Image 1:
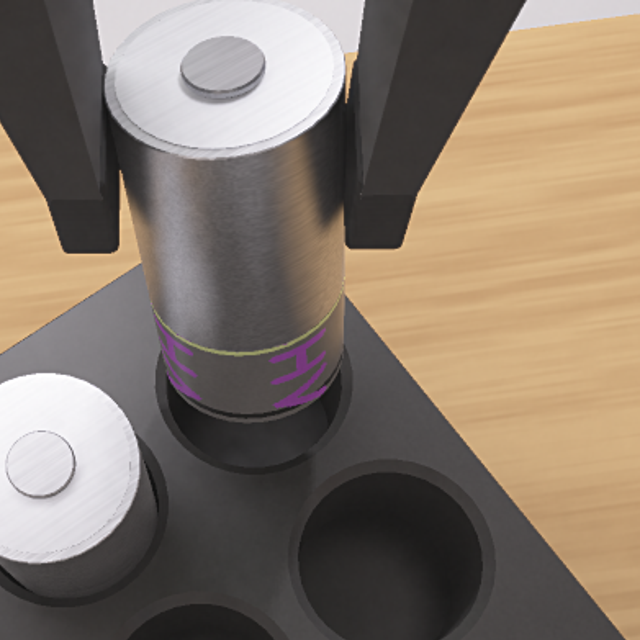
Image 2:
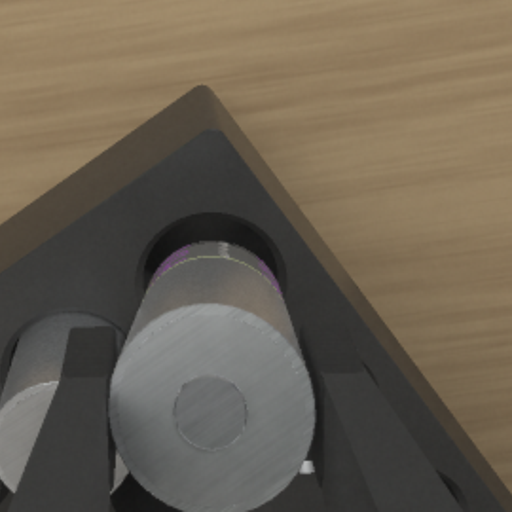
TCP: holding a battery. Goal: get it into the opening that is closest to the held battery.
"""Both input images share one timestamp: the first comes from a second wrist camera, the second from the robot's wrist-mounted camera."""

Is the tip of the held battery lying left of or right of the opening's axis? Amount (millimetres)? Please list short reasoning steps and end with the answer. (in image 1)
Tip at [253, 349], opening at [253, 379]
Gap along the axis ≈ 14.2 mm
Pushed straight in, it lands at [252, 377]
Its miss has a component of 1.5 px left
Scale that way ≈ 5.1 px/mm
Offset = 1.5 / 5.1 = 0.3 mm
=> 0.3 mm left
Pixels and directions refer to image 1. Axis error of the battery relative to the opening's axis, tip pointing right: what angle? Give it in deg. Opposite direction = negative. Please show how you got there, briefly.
Tip at [253, 349]
50 mm back along its center line: [230, 134]
If it were straight, that would be at [258, 210]
The difference has a component of 31.2 px left
At about 7.08 px/mm, that's 31.2 / 7.08 = 4.4 mm
Its rear end leans asin(4.4 / 50) = 5° that way, so its tip points right
=> 5
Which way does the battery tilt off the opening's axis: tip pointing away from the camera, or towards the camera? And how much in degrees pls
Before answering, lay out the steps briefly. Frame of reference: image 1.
If it were straight, the battery would be seen about 22° from end-on
It's seen about 38° from end-on
Its rear end leans 38 - 22 = 16° away from the camera, so its tip points towards the camera
=> 16° towards
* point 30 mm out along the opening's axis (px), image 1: [256, 315]
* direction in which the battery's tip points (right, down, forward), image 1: [0.09, 0.50, 0.86]
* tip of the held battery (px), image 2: [213, 311]
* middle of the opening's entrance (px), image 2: [211, 283]
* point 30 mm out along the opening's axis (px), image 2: [220, 350]
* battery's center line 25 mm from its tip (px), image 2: [212, 342]
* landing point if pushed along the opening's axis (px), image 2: [209, 282]
